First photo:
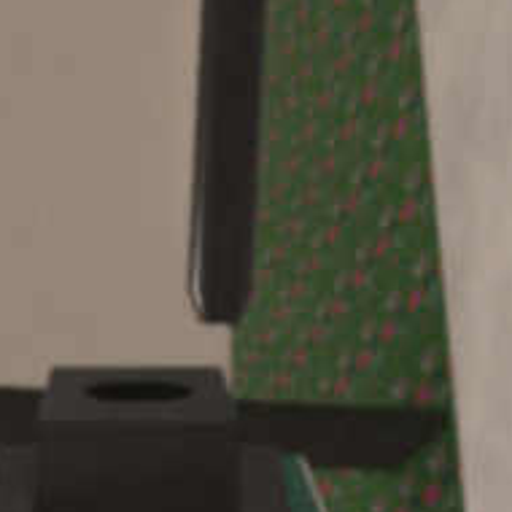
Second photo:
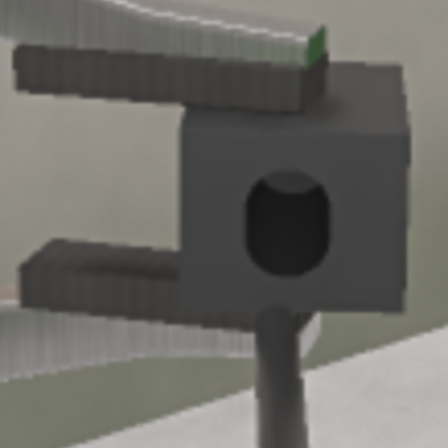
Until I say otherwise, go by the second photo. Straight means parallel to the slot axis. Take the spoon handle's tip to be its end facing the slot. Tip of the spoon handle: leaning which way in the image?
Left
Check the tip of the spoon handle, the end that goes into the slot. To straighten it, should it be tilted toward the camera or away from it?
Away from it
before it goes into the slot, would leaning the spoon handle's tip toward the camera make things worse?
yes
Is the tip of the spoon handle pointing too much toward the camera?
Yes
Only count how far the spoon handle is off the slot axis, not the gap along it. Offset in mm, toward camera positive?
-9.5 mm
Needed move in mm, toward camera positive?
9.5 mm
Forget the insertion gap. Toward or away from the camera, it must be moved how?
Toward the camera
